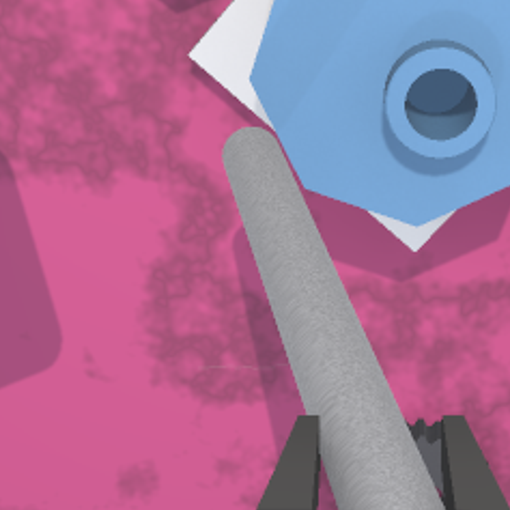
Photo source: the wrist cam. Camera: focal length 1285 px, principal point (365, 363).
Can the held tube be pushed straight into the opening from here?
Not yet. Tilt the held tube's rear end 12 deg to the left and 5 deg toward the top of the picture, pivoting on its leading end. Move the held tube 36.6 mm to the right and 9.0 mm toward the top of the picture. Then push it straight in.
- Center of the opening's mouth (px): (441, 105)
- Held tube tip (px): (251, 154)
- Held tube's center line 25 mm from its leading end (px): (270, 203)
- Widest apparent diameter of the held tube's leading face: 58 px
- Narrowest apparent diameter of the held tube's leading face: 55 px
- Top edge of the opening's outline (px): (441, 68)
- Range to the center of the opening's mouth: 25.3 cm

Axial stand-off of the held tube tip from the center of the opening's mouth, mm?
Unclear from nearly end-on: roughly 0 to 19 mm. A look from the side would settle it.
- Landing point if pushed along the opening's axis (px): (252, 150)
